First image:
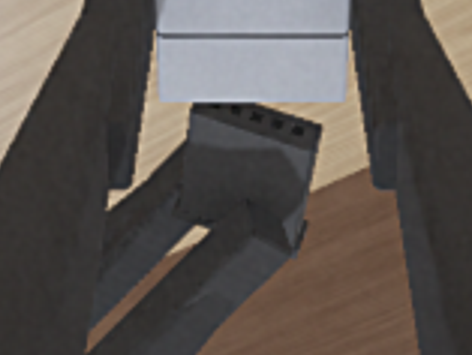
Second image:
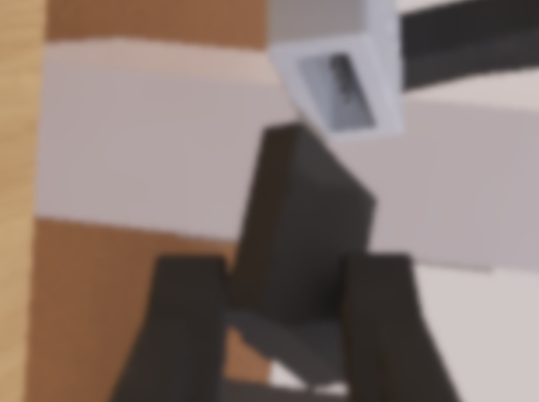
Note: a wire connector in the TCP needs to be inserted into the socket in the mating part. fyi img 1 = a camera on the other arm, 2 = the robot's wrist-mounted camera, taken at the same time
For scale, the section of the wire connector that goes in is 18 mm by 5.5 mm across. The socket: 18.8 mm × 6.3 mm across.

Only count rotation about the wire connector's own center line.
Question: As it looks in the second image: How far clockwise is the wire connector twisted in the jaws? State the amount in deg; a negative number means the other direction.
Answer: -31
